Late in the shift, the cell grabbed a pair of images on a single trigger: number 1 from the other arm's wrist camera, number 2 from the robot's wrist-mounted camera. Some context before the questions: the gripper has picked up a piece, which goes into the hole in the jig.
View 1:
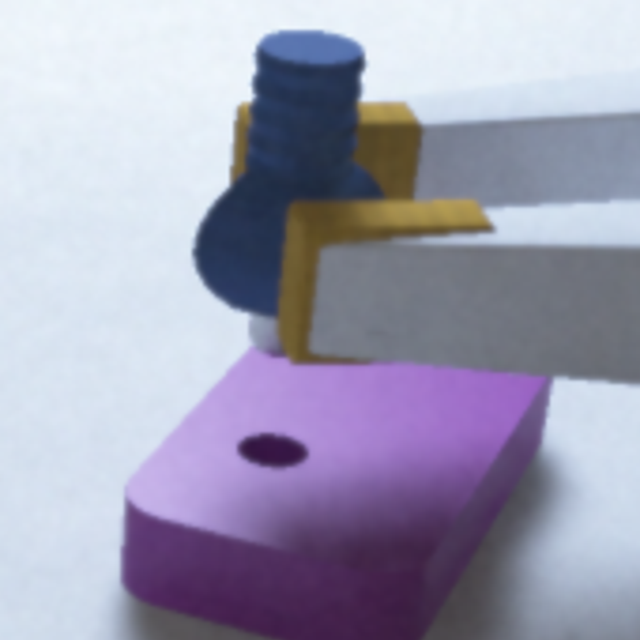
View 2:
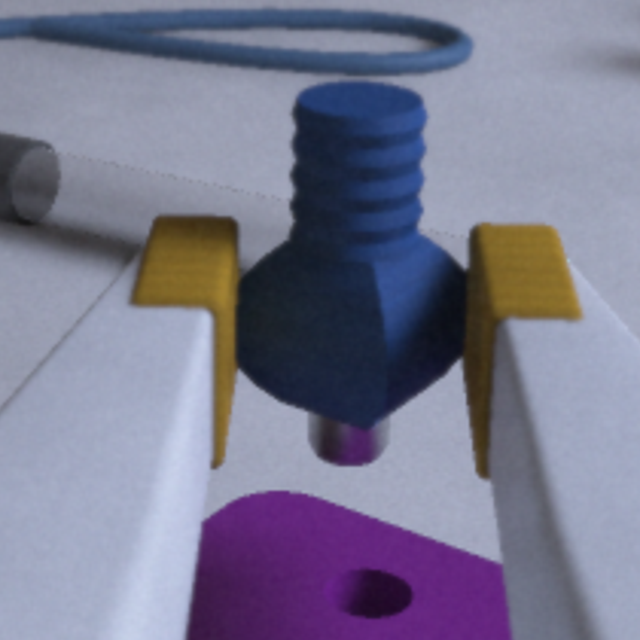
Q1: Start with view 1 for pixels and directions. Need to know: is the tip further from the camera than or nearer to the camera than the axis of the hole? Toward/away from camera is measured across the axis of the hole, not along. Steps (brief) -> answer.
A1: View 1: tip at [281, 345], hole at [272, 450]
View 2: tip at [347, 450], hole at [368, 593]
Let g be the gap along the axis, d the offset away from view 1's camera, and s the offset to the right in view 1
s ≈ -0.3 mm
In view 1 it looks 11.3 mm out along the axis: 0.88 g + 0.47 d = 11.3
In view 2 it looks -2.3 mm across the axis (right is positive): 0.97 d - 0.22 s = -2.3
Solving: g = 14.1 mm, d = -2.4 mm
Answer: nearer
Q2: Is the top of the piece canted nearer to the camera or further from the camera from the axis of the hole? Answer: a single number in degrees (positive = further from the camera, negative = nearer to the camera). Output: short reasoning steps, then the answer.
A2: Tip at [281, 345]
30 mm back along its center line: [308, 75]
If it were straight, that would be at [308, 75]
The difference has a component of 0.6 px further from the camera
At about 3.34 px/mm, that's 0.6 / 3.34 = 0.2 mm
Its top leans asin(0.2 / 30) = 0° that way
Answer: 0
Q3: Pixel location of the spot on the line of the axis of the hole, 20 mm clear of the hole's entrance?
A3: [289, 286]
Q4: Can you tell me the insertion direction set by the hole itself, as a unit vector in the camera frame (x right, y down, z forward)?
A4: [-0.04, 0.83, 0.55]
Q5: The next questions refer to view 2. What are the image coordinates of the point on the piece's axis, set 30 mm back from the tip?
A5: [358, 132]
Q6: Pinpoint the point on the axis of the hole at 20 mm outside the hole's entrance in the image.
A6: [375, 396]
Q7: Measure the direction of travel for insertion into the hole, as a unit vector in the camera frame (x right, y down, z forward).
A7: [0.00, 0.94, 0.33]
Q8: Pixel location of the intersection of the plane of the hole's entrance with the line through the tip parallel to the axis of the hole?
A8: [343, 586]
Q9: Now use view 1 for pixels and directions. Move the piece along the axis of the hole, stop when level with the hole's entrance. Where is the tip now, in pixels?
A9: [269, 460]
